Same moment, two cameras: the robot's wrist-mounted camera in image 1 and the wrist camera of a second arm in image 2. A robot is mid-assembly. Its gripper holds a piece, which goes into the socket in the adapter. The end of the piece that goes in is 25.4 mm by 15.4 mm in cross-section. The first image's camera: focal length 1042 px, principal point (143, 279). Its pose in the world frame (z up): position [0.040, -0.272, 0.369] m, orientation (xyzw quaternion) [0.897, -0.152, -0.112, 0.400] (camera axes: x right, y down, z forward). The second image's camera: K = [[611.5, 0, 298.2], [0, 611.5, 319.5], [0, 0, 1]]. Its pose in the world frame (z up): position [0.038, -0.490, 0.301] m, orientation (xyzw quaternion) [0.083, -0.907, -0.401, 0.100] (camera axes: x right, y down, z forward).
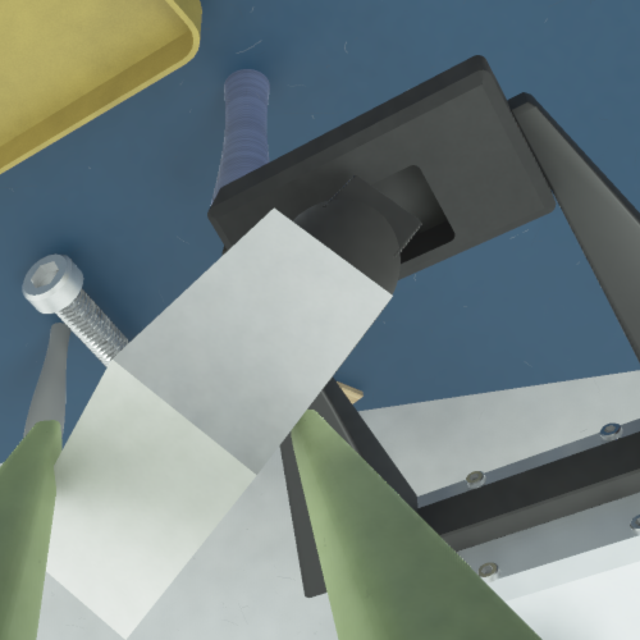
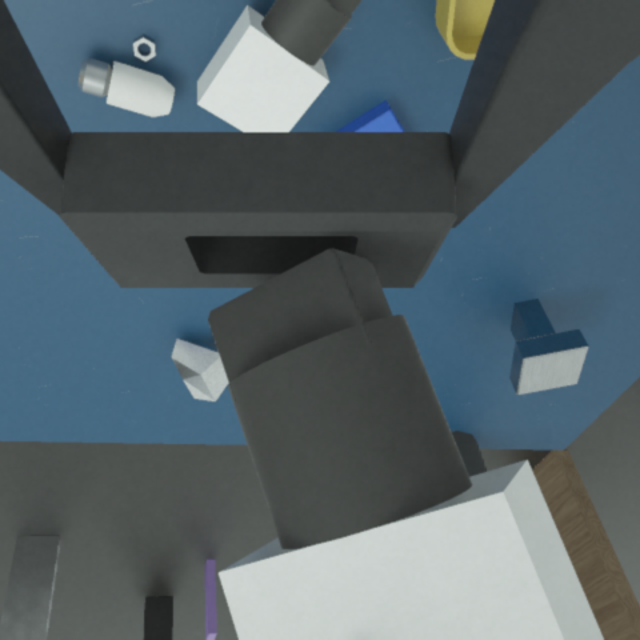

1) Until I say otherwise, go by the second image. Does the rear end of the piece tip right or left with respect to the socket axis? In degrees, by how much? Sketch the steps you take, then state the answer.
Leading end at (288, 285)
50 mm back along its center line: (398, 584)
If it were straight, that would be at (287, 609)
The difference has a component of 113.1 px right
At about 6.7 px/mm, that's 113.1 / 6.7 = 16.9 mm
Its rear end leans asin(16.9 / 50) = 20° that way, so its leading end points left
=> Right, 20°
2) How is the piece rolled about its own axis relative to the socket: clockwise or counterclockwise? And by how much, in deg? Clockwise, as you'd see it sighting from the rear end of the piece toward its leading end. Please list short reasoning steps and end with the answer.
Across its leading end, its midline runs from (233, 313) to (350, 253)
Matched to the socket, that would run from (220, 308) to (355, 262)
So it's rolled about 30° counterclockwise
=> Counterclockwise, 30°
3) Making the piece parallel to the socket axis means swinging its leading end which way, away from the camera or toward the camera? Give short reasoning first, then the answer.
If it were straight, the piece would be seen about 71° from end-on
It's seen about 75° from end-on
Its rear end leans 75 - 71 = 4° away from the camera, so its leading end points toward the camera
=> Away
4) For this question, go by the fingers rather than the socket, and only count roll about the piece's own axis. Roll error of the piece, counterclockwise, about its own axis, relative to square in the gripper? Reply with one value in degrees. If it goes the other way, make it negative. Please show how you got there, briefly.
Across its leading end, its midline runs from (233, 313) to (350, 253)
Square in the fingers, that would run from (256, 311) to (327, 253)
So it's rolled about 28° clockwise
=> -28
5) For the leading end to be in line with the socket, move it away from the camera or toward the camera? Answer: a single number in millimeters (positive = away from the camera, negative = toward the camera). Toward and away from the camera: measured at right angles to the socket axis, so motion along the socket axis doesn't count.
-0.7
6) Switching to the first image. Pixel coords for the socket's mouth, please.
(372, 231)
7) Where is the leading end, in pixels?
(357, 242)
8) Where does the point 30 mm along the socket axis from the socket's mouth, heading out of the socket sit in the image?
(366, 292)
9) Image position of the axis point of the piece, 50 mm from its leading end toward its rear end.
(238, 377)
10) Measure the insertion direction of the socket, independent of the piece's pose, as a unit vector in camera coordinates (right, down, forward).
[0.23, -0.39, 0.89]
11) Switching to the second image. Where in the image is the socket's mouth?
(273, 256)
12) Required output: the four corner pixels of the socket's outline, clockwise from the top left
(183, 235), (359, 235), (350, 274), (200, 274)
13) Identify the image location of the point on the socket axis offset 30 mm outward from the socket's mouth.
(271, 436)
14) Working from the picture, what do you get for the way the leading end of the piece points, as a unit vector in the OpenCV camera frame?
[-0.34, -0.92, 0.20]
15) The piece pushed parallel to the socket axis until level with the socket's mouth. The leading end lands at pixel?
(288, 258)
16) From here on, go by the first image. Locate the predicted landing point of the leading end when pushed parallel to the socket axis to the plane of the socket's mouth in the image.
(358, 233)
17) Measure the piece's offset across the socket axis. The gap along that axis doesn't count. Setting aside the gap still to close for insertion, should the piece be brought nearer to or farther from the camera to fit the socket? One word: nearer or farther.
nearer
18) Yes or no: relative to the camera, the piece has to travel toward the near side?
Yes
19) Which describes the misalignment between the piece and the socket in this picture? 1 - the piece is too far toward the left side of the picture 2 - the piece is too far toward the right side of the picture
1
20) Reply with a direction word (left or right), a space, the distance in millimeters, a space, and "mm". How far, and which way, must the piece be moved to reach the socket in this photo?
right 2.6 mm
